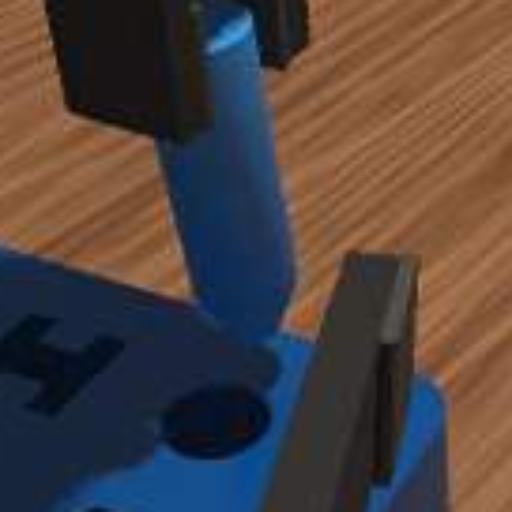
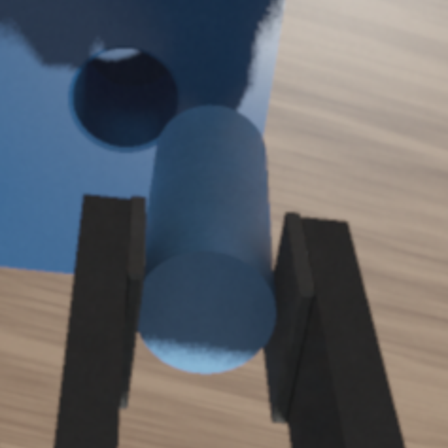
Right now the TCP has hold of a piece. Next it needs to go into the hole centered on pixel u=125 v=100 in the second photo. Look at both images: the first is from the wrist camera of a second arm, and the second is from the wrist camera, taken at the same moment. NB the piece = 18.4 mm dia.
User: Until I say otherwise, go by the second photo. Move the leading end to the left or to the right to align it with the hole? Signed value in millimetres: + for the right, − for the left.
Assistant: -15.4
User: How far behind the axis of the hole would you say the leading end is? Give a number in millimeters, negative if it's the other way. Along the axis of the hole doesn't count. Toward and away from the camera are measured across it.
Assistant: +1.0
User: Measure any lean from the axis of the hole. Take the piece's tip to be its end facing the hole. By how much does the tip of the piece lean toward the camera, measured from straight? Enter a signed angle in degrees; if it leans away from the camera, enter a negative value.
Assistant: -2°
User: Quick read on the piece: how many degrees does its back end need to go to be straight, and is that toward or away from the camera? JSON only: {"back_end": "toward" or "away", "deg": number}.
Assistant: {"back_end": "away", "deg": 2}
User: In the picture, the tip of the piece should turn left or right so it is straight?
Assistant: left
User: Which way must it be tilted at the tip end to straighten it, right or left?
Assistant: left
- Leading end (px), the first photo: (256, 326)
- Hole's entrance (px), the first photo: (215, 418)
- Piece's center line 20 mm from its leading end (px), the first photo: (236, 239)
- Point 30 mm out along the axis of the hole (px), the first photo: (189, 287)
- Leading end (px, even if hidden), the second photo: (212, 131)
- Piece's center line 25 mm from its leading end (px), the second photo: (209, 194)
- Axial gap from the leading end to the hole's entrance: 9.6 mm
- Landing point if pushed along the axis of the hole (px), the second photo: (211, 109)
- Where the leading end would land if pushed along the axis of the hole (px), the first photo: (262, 365)
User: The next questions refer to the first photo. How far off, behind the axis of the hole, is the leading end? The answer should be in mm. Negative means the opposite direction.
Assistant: +12.1
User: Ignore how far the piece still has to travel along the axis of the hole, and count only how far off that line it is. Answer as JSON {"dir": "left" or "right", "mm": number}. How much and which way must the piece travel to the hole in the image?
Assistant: {"dir": "left", "mm": 9.6}
